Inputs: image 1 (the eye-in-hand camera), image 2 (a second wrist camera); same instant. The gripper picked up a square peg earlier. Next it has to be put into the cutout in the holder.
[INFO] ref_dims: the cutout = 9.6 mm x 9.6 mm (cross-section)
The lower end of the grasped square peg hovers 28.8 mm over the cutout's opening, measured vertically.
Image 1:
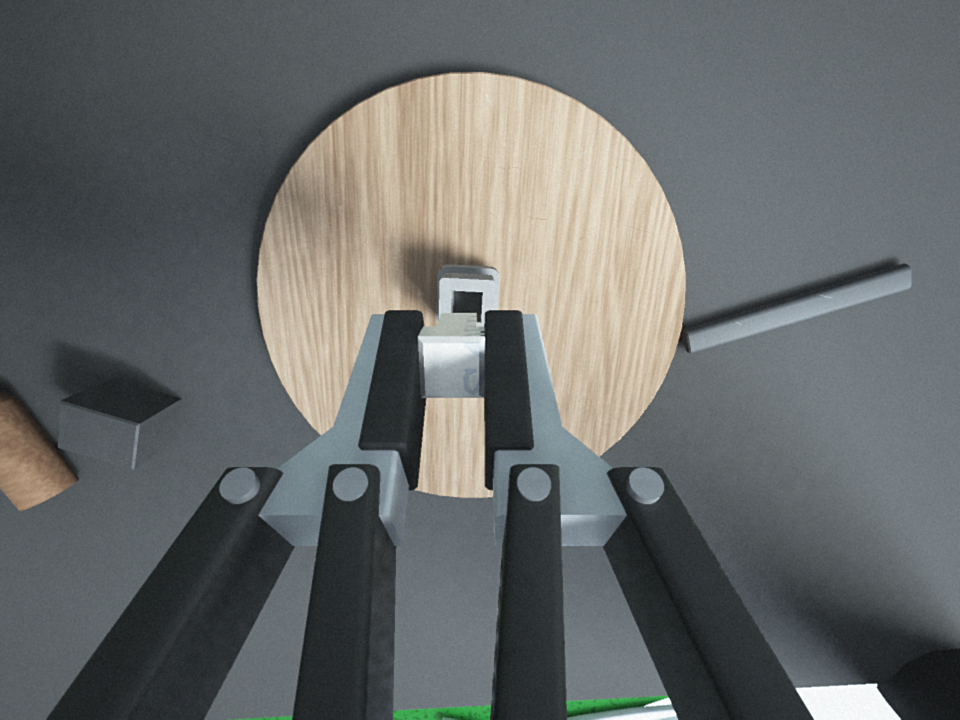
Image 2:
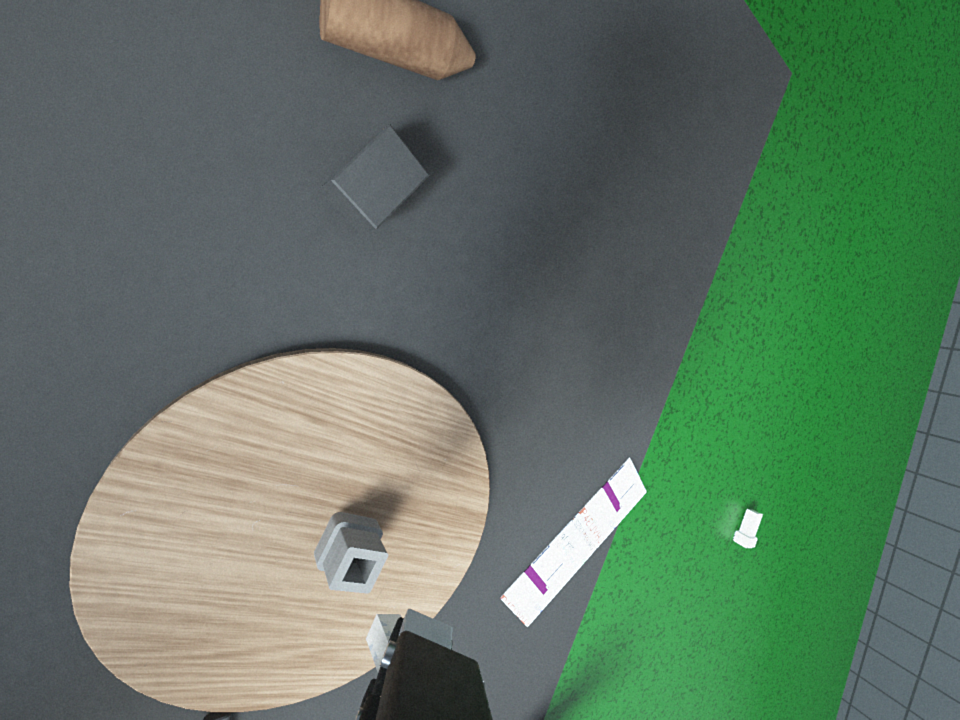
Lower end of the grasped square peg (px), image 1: [459, 329]
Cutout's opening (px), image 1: [466, 306]
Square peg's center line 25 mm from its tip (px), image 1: [453, 362]
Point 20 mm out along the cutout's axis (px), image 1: [464, 321]
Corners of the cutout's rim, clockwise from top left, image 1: [451, 290], [482, 292], [481, 322], [450, 321]
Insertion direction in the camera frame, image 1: [0.00, -0.31, 0.95]
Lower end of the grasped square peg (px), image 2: [383, 626]
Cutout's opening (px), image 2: [359, 570]
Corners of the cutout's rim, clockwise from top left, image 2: [353, 557], [376, 560], [365, 584], [341, 581]
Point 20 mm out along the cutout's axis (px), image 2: [374, 609]
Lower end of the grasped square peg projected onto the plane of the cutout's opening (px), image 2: [360, 568]
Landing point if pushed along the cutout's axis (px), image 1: [463, 307]

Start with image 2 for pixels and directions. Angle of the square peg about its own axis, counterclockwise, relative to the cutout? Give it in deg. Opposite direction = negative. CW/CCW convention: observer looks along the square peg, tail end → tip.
+2.8

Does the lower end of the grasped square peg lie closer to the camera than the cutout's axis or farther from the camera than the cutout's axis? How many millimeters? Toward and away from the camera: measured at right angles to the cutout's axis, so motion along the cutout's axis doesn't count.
Closer, 0.8 mm

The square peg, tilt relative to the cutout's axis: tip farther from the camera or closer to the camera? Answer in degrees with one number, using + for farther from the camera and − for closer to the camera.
0.0
